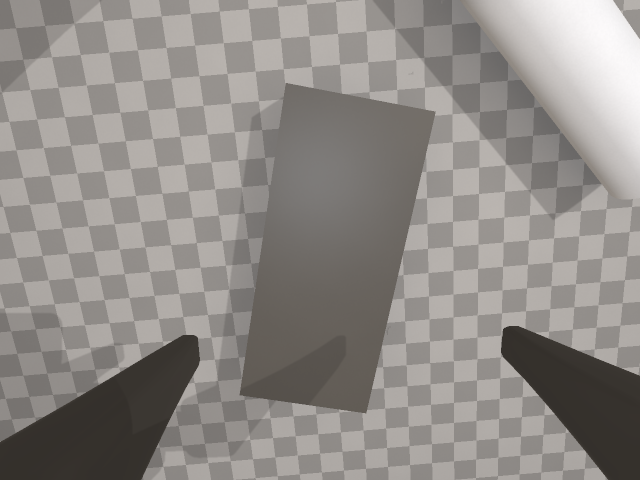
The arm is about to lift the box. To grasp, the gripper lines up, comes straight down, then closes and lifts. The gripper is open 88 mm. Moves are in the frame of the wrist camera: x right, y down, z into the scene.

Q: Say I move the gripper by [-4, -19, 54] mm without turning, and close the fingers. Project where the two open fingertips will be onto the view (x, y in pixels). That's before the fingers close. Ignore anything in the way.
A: [230, 267] and [433, 262]

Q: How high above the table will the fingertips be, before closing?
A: 25 mm

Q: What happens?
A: The fingers miss it, and close on air.

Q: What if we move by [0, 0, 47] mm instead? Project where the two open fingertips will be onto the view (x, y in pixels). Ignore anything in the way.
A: [235, 315] and [446, 309]

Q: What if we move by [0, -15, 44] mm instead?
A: [233, 281] and [449, 276]

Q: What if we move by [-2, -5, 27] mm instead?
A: [218, 312] and [461, 306]

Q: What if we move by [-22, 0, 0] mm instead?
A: [123, 349] and [427, 340]

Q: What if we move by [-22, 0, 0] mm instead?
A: [122, 349] and [426, 340]

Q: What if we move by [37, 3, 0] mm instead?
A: [327, 358] and [628, 349]

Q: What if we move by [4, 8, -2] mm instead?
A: [210, 377] and [518, 368]
